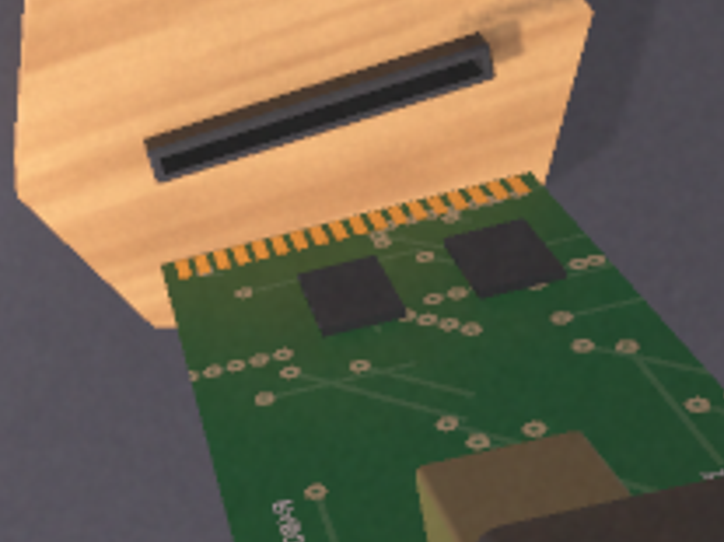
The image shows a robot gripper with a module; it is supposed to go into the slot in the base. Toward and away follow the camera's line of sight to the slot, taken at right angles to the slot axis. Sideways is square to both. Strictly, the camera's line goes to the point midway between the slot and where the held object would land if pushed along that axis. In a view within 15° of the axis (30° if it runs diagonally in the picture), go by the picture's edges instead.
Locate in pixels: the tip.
(343, 224)
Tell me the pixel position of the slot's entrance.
(319, 117)
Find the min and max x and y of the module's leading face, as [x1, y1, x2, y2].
[160, 170, 531, 276]
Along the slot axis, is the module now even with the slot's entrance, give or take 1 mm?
No
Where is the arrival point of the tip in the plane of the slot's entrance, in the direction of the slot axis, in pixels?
(290, 115)
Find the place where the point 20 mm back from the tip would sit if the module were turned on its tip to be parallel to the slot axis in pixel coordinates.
(398, 339)
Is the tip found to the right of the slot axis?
No
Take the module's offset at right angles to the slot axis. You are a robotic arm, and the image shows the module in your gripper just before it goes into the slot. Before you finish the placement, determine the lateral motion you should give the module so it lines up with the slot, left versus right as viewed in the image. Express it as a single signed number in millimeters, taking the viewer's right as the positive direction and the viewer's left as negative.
+2.9 mm
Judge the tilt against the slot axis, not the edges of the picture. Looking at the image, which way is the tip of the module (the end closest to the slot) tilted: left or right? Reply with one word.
left
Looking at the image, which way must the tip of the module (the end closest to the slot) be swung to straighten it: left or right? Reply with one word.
right
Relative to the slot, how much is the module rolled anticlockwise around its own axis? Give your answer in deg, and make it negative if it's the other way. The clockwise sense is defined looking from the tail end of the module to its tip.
-4
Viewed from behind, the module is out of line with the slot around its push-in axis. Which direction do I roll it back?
Counterclockwise
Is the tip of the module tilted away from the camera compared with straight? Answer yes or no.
yes
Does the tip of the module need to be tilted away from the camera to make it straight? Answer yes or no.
no
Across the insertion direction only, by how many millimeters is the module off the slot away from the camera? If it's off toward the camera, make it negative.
-2.0 mm
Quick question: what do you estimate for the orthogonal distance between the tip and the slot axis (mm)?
3.5
